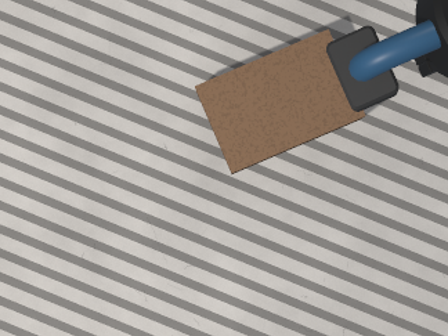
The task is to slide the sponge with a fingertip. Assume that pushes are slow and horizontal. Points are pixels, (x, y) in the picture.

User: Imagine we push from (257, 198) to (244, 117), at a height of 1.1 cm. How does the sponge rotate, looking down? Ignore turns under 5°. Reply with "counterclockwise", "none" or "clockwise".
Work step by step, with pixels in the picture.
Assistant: In the picture, it goes mostly up.
The center of mass is at (279, 103).
The push's line passes left of the center of mass.
Pushing up, left of the center of mass, turns it clockwise.
Answer: clockwise
